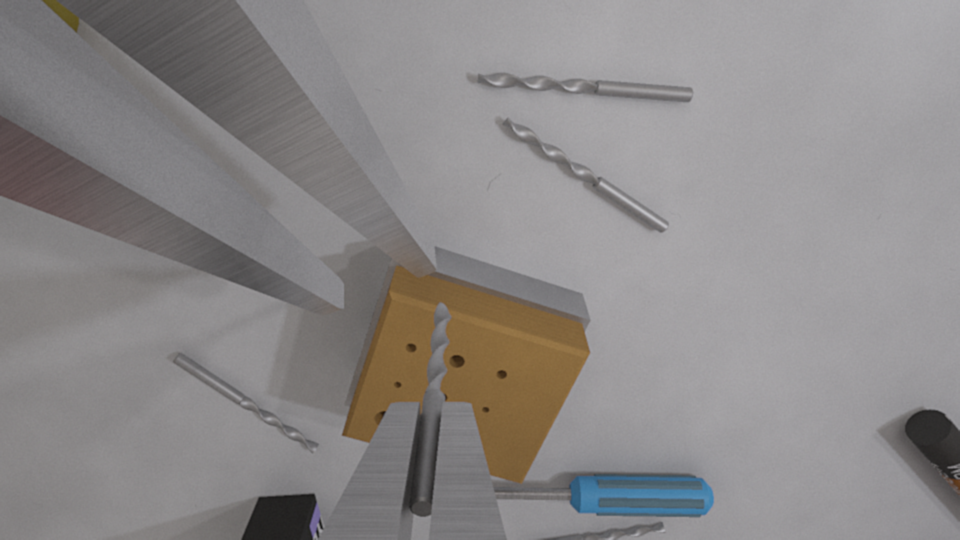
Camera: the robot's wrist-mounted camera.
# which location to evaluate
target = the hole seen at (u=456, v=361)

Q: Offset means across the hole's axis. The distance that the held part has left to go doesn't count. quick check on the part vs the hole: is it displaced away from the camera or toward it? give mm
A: toward the camera, 28 mm
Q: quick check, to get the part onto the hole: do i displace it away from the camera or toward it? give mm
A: away from the camera, 28 mm
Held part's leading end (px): (443, 309)
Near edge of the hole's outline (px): (457, 354)
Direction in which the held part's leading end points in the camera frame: [0.00, -0.45, 0.89]
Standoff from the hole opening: 18 mm
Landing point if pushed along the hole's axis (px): (447, 275)
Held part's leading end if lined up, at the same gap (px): (454, 401)
